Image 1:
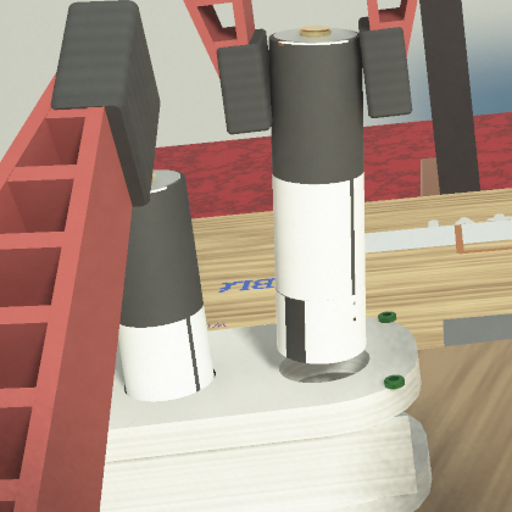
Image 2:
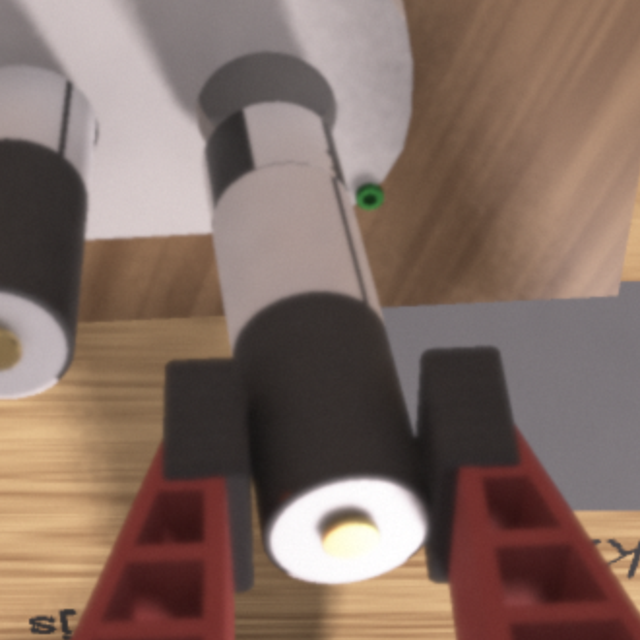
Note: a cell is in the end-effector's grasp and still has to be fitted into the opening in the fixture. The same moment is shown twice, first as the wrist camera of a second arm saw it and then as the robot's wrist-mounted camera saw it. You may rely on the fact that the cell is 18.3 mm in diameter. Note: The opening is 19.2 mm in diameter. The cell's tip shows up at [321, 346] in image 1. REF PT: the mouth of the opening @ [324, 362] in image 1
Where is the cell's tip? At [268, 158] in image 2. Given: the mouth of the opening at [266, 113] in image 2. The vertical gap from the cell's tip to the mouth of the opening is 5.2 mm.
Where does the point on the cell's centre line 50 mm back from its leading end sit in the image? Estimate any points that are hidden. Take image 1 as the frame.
[316, 109]
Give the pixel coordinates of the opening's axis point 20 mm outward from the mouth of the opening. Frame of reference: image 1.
[312, 272]
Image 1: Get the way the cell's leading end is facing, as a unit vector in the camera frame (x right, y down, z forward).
[0.01, 0.98, 0.19]
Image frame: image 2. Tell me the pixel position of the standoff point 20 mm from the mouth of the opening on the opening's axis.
[270, 205]
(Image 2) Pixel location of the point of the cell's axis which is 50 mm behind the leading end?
[327, 428]
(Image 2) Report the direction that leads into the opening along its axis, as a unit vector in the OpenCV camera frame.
[-0.02, -0.73, 0.68]
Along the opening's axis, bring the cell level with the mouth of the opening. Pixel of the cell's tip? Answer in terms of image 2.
[267, 135]
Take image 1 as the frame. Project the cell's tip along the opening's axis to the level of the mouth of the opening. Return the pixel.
[324, 369]
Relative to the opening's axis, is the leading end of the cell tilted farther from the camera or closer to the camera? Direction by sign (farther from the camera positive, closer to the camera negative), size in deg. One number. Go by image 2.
-1
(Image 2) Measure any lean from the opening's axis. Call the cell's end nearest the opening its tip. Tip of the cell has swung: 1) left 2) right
1
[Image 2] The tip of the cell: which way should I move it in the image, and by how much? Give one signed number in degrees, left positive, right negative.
-6°
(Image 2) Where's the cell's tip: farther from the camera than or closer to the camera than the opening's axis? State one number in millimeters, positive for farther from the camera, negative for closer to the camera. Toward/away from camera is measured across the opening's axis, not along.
3.5
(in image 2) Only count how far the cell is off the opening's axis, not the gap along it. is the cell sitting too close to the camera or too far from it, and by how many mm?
too far from the camera, 3.5 mm
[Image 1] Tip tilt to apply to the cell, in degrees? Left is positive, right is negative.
-6°
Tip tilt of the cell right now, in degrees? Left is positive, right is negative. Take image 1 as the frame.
+6°
